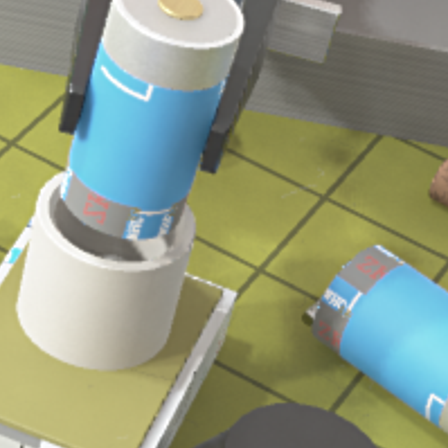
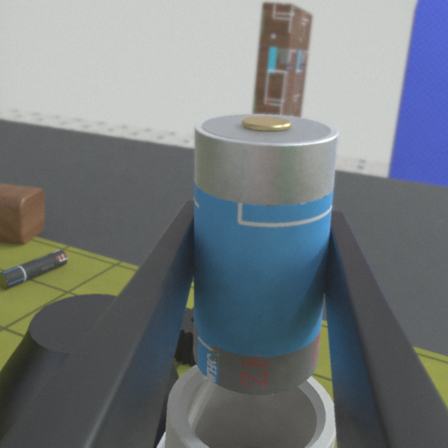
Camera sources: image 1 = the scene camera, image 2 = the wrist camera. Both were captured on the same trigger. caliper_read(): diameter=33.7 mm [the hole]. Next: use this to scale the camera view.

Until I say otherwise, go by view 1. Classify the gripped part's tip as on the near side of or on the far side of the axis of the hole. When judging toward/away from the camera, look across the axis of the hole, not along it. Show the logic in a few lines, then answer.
View 1: lower end at (121, 200), hole at (116, 215)
View 2: lower end at (255, 351), hole at (252, 403)
Let g be the gap along the axis, d the offset away from view 1's camera, and s the offset to the right in view 1
s ≈ 0.2 mm
In view 1 it looks 4.0 mm out along the axis: 0.77 g + 0.63 d = 4.0
In view 2 it looks 12.5 mm out along the axis: 0.78 g - 0.62 d - 0.04 s = 12.5
Solving: g = 10.7 mm, d = -6.7 mm
Answer: Near side

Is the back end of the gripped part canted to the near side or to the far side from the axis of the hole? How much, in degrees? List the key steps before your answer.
If it were straight, the gripped part would be seen about 51° from end-on
It's seen about 54° from end-on
Its back end leans 54 - 51 = 3° to the far side, so its lower end points to the near side
Answer: 3 degrees to the far side

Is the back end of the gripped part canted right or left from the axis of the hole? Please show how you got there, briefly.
Lower end at (121, 200)
50 mm back along its center line: (168, 44)
If it were straight, that would be at (156, 48)
The difference has a component of 10.7 px right
At about 4.01 px/mm, that's 10.7 / 4.01 = 2.7 mm
Its back end leans asin(2.7 / 50) = 3° that way, so its lower end points left
Answer: Right
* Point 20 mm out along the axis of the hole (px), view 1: (130, 158)
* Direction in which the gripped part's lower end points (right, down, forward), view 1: [-0.20, 0.71, 0.67]
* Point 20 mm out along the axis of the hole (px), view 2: (259, 334)
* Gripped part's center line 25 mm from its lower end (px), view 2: (259, 266)
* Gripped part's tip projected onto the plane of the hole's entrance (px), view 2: (252, 386)
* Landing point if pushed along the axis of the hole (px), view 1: (114, 231)
